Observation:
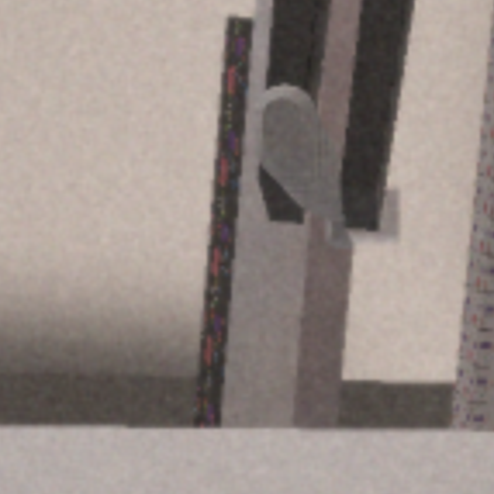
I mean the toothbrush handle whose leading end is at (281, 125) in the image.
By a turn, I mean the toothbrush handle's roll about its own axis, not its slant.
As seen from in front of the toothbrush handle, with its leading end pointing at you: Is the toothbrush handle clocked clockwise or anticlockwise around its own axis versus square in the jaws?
Anticlockwise
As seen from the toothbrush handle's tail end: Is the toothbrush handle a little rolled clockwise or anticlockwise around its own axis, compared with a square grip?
Clockwise
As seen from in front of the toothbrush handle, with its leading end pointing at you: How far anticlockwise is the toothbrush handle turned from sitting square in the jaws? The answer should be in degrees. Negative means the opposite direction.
+4.1
